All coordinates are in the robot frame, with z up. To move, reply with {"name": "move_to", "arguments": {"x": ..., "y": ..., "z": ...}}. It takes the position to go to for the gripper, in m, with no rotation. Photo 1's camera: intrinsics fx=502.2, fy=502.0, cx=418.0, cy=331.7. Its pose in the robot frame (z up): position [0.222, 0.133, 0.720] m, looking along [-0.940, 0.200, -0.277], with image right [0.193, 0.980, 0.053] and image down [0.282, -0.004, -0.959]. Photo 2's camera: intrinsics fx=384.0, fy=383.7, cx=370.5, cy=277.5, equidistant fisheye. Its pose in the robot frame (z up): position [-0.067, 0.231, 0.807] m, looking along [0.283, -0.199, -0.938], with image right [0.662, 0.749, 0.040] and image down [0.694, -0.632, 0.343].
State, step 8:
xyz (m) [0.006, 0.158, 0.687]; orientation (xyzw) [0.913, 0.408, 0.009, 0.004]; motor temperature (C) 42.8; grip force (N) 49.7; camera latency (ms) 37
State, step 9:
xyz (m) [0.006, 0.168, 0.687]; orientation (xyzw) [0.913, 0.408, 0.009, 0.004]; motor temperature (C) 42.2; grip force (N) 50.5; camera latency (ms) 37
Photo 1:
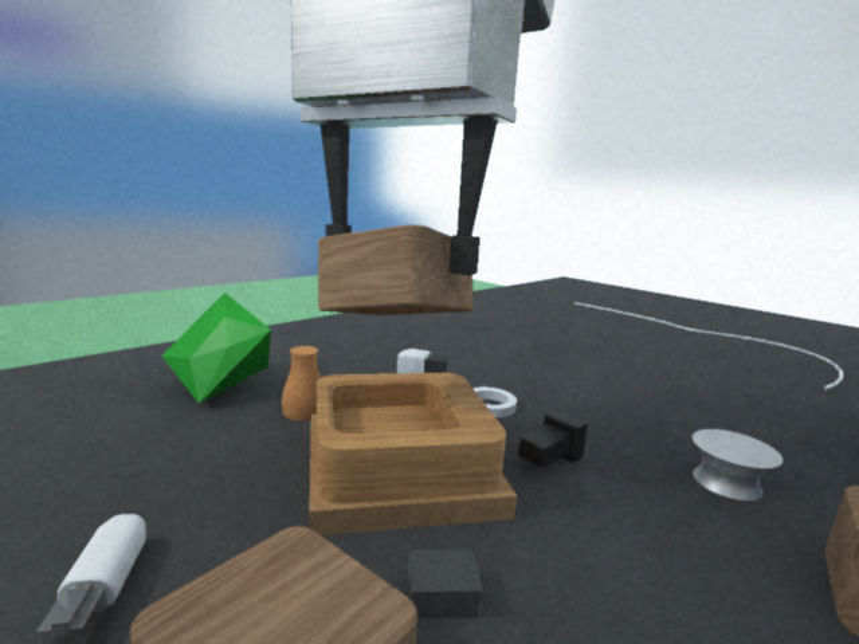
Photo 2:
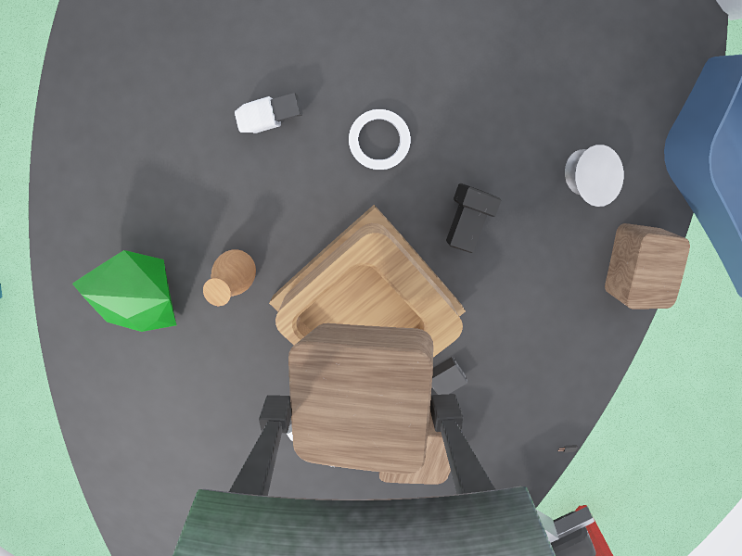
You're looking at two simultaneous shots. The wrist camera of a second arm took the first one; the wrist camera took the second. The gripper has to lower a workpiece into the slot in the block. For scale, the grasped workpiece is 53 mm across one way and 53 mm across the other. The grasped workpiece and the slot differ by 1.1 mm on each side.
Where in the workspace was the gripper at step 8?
[0.006, 0.158, 0.687]
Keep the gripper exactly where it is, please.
{"name": "move_to", "arguments": {"x": 0.006, "y": 0.168, "z": 0.687}}
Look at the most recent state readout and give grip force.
50.5 N
